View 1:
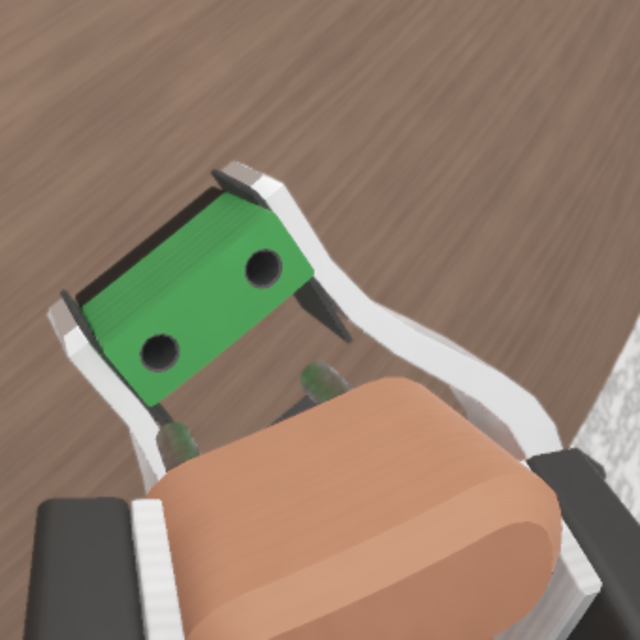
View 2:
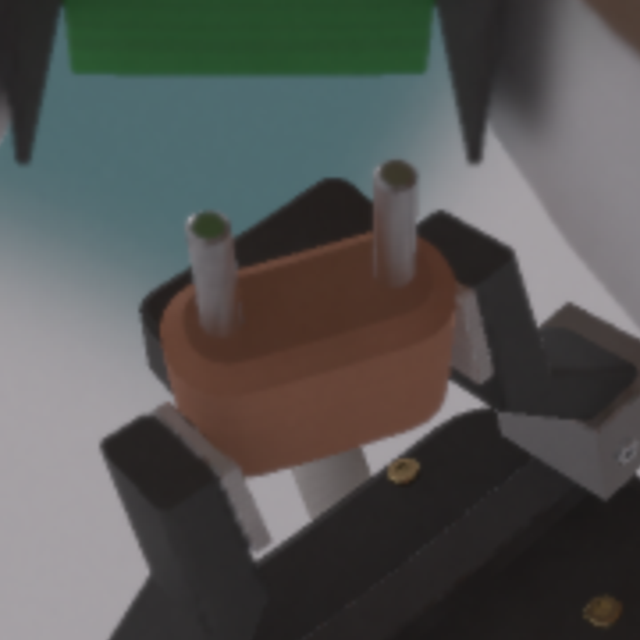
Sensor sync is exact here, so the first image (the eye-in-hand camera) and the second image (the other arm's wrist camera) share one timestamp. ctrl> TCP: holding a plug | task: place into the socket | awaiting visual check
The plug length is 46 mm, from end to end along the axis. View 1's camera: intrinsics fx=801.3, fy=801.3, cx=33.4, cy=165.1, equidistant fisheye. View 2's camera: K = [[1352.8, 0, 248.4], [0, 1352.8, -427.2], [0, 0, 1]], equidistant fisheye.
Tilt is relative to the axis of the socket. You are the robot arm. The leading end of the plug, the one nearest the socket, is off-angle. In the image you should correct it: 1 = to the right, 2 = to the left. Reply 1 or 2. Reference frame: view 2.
1

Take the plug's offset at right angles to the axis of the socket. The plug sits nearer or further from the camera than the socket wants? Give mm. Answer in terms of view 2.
Nearer, 4 mm.

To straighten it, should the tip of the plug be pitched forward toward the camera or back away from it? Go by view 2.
The tip should be pitched back away from the camera.

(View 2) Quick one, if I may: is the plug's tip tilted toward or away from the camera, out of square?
Toward

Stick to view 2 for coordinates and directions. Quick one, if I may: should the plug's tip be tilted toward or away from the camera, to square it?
Away

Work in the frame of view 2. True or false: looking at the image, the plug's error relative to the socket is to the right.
True

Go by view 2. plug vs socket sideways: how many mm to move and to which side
5 mm, left

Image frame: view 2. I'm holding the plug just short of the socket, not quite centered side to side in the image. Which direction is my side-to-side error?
Rightward.
